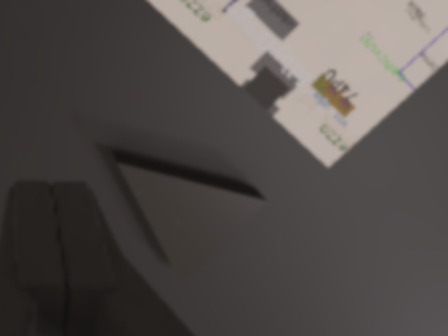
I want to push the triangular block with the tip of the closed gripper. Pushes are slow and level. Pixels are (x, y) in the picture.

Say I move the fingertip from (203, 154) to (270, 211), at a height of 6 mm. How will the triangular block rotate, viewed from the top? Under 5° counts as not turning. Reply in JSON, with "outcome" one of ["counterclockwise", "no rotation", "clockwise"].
{"outcome": "clockwise"}
